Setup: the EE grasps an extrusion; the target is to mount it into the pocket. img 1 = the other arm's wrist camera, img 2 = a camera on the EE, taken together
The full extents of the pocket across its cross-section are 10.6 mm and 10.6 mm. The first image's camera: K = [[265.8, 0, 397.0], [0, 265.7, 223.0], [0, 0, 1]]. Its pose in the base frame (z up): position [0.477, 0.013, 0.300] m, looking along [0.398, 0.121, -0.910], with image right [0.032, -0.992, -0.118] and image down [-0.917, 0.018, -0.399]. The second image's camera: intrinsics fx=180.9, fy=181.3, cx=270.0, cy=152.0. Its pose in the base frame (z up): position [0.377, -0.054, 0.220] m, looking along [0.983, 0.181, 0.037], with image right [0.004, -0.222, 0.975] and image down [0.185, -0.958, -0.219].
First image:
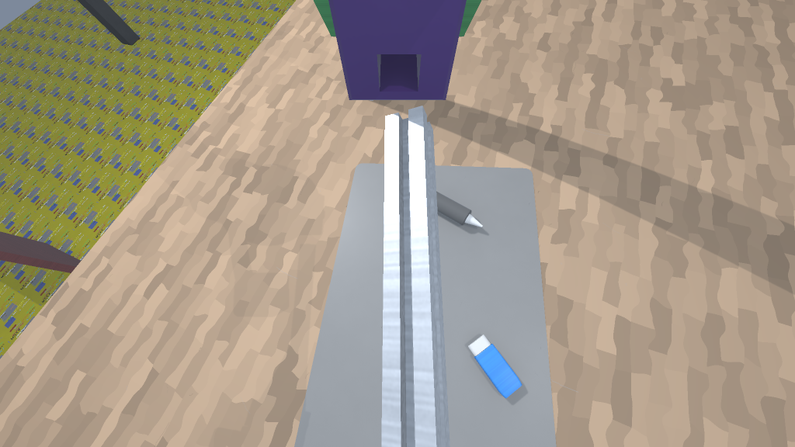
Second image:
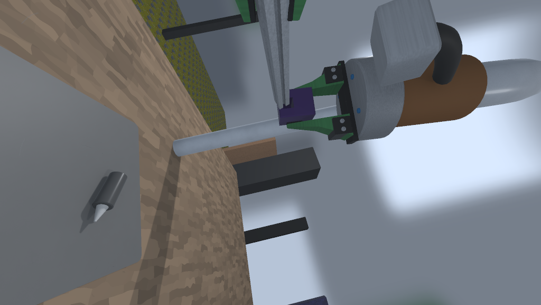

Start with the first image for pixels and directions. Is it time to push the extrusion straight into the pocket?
Not yet. Tilt the extrusion's tail end 5 deg towards the camera, pivoting on its tip. Roll it 22 deg clockwise, as seen from its tail end. Move the extrusion 3 mm left and 7 mm towards the camera. Then guide it straight in.
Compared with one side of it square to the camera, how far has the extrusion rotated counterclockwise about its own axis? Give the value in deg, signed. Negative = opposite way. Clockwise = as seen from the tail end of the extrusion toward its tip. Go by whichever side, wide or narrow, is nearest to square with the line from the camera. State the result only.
+19
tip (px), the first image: (410, 123)
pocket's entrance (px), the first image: (398, 74)
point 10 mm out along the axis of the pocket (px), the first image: (399, 103)
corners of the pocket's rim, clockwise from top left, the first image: (376, 54), (421, 54), (418, 91), (379, 91)
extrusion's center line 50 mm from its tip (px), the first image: (414, 324)
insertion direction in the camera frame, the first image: [0.00, -0.93, 0.38]
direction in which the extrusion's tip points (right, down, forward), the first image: [-0.01, -0.95, 0.30]
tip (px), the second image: (281, 102)
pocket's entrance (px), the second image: (287, 103)
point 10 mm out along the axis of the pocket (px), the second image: (288, 98)
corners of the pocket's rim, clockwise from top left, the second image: (281, 98), (292, 97), (294, 107), (283, 108)
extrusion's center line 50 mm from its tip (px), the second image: (278, 69)
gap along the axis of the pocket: 10 mm
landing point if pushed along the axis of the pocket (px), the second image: (281, 106)
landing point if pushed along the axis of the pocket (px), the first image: (409, 95)
